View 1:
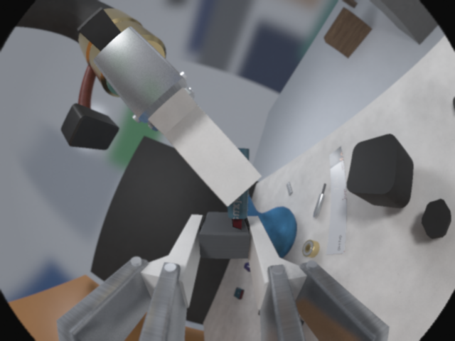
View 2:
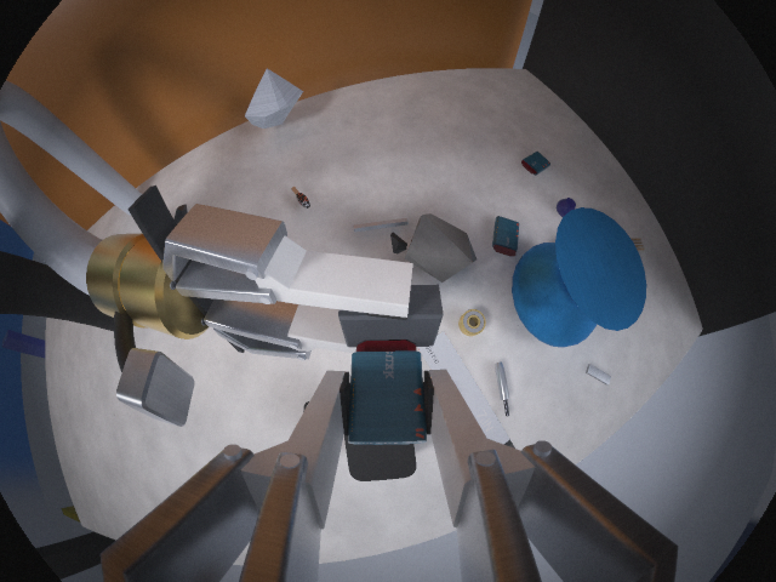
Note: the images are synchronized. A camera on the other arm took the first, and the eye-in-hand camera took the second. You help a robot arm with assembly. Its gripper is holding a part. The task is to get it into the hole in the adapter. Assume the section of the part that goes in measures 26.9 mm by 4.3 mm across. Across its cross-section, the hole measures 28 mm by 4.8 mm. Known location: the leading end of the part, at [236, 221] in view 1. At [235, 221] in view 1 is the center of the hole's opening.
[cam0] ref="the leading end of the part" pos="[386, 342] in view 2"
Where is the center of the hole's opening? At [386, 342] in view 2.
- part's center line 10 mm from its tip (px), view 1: [236, 206]
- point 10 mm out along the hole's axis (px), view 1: [236, 206]
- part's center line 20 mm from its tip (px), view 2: [386, 385]
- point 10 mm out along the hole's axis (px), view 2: [386, 363]
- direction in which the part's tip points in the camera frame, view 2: [-0.01, -0.79, 0.61]
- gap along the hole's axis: 0.000 m
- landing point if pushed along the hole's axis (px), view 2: [386, 342]
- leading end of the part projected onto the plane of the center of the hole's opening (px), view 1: [236, 221]
